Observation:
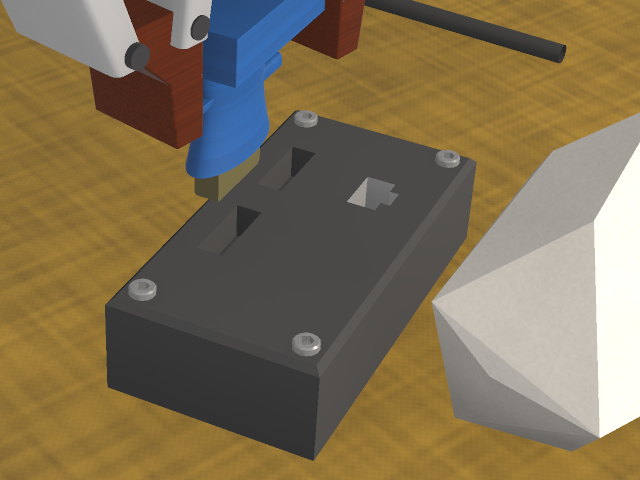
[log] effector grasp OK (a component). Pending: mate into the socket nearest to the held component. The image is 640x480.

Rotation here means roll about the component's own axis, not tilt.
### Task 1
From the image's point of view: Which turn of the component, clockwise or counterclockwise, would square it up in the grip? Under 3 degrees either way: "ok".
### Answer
Clockwise
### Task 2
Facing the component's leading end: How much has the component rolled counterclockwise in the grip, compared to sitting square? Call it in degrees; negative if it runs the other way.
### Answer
-13
